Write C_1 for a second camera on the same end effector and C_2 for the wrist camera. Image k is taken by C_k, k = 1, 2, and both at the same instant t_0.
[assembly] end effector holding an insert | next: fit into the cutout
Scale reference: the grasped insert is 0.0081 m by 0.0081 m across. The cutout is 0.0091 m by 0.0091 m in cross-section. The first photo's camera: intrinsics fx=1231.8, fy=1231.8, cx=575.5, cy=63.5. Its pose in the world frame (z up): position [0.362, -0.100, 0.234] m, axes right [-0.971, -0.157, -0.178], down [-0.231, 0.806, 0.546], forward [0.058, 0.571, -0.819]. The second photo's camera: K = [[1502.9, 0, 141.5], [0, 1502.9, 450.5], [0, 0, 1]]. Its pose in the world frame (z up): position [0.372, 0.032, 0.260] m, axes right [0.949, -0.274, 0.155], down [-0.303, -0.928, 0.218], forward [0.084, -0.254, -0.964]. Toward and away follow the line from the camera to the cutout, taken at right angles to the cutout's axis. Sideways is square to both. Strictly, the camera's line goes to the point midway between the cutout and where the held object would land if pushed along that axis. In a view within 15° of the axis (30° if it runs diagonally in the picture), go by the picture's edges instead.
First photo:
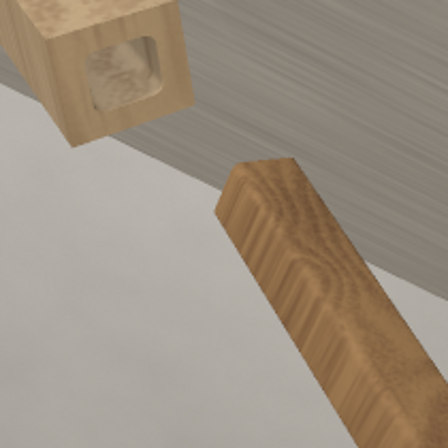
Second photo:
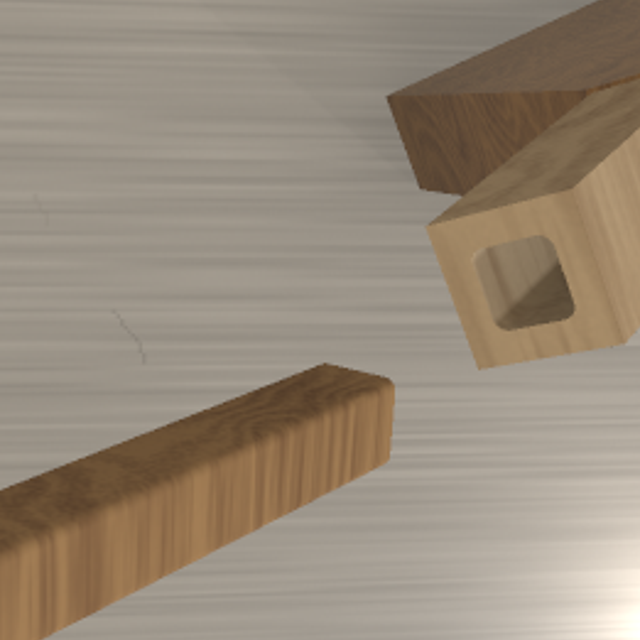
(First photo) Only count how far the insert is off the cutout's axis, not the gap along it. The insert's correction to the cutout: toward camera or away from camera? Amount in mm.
Toward camera, 2 mm.
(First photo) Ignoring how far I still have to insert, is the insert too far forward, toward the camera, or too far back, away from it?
It's too far back.
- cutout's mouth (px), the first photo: [124, 74]
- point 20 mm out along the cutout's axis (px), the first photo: [189, 154]
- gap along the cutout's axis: 29 mm
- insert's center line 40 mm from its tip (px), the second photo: [50, 549]
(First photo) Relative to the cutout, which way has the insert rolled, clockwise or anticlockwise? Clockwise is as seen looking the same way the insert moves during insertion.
clockwise
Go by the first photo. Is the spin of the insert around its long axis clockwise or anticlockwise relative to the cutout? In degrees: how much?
clockwise, 21°
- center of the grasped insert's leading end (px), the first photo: [253, 184]
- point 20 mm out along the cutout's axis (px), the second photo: [435, 367]
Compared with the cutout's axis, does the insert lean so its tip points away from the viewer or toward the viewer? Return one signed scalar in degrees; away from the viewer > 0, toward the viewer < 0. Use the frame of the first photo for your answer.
-11
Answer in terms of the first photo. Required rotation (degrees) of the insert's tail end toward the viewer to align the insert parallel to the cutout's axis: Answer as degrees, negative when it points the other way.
11
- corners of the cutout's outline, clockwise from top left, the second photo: [467, 251], [549, 232], [579, 317], [497, 333]
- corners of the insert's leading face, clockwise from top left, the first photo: [233, 161], [296, 154], [273, 206], [210, 214]
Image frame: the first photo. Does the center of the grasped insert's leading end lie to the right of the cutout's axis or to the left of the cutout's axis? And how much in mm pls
right, 3 mm
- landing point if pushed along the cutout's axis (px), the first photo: [154, 66]
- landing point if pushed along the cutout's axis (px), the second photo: [488, 288]
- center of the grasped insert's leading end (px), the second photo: [354, 413]
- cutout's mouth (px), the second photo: [522, 284]
